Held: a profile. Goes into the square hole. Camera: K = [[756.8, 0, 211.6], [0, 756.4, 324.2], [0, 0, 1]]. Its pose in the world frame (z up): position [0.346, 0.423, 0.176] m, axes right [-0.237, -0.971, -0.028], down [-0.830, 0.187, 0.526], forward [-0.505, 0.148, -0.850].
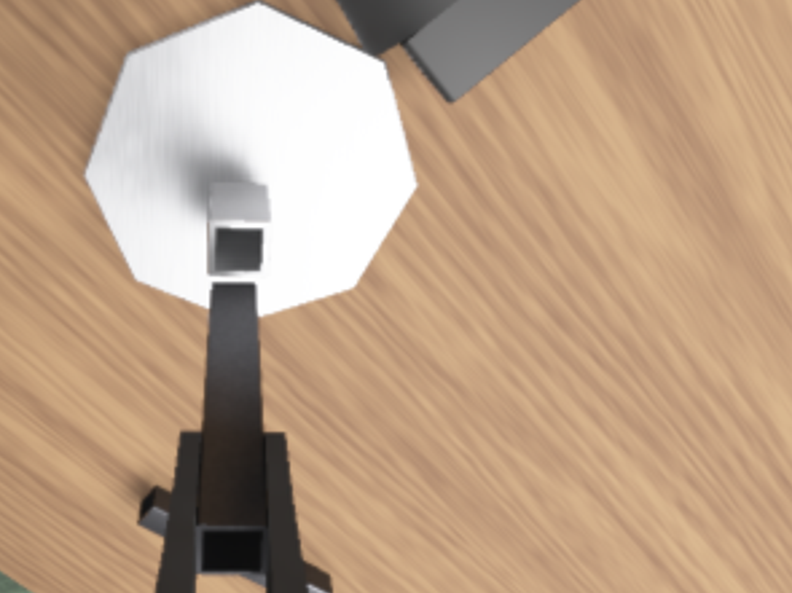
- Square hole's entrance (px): (239, 249)
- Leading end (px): (233, 301)
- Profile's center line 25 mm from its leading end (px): (233, 367)
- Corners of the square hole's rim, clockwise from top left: (215, 226), (264, 228), (261, 272), (214, 270)
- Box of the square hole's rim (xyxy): [214, 226, 264, 272]
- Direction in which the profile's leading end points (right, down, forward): [0.03, -0.53, 0.85]
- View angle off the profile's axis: 30 degrees
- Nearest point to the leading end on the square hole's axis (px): (239, 266)
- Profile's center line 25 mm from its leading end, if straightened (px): (233, 367)
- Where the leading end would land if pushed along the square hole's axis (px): (233, 284)
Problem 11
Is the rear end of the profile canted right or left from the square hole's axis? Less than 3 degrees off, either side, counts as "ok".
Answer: ok
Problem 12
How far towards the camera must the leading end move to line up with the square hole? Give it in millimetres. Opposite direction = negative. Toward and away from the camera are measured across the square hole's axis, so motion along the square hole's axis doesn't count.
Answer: 8.6
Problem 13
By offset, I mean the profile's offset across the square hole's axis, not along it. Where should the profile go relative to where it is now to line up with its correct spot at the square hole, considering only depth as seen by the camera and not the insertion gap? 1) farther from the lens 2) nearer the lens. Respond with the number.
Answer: 2
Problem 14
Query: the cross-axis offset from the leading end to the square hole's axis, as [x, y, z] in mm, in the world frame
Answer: [8.1, -3.1, 0.0]
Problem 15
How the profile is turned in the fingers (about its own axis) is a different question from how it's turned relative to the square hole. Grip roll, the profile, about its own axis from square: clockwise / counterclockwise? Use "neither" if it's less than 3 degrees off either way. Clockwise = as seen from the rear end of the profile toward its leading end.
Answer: neither
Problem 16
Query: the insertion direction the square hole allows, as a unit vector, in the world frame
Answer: [0.00, 0.00, -1.00]
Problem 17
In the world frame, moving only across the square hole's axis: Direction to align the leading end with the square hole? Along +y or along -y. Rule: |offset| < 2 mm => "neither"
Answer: -y
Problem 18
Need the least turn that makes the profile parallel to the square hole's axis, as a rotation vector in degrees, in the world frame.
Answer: [0, 0, 0]
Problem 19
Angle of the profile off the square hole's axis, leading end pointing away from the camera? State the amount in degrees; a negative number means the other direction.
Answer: 0
